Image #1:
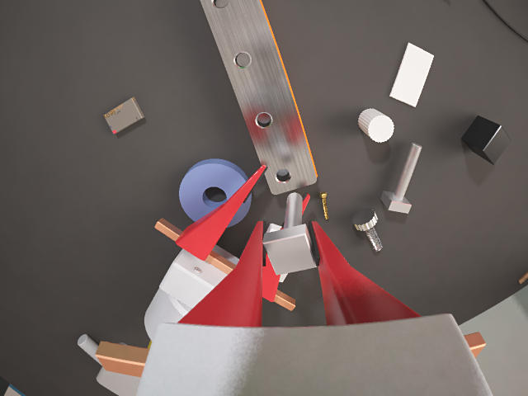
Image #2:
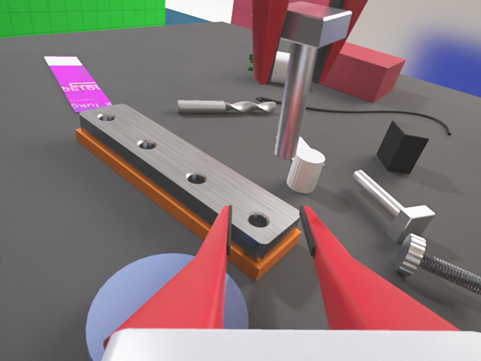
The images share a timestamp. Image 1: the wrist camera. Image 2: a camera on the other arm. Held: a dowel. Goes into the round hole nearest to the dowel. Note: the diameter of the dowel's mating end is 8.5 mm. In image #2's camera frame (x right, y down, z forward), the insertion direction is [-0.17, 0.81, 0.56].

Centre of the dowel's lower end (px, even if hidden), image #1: (294, 199)
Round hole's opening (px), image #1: (283, 176)
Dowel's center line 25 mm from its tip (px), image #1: (292, 222)
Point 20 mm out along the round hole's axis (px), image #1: (284, 189)
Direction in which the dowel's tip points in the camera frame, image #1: [0.12, -0.45, 0.88]
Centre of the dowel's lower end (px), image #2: (284, 154)
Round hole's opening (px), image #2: (258, 219)
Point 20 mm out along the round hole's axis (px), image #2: (268, 182)
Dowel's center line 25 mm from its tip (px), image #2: (296, 93)
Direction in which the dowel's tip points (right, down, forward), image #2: [-0.07, 0.79, 0.61]
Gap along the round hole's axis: 32.4 mm
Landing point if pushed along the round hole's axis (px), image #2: (266, 216)
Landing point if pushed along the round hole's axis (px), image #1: (290, 176)
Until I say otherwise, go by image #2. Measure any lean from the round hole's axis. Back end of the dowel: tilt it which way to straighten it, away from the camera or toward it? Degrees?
Away from the camera, 4.7°
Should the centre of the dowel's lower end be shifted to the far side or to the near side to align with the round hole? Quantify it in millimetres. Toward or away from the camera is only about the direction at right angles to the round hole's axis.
3.5 mm to the near side
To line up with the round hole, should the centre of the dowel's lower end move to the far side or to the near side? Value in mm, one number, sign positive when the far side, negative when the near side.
-3.5
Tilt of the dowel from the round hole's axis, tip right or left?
Right
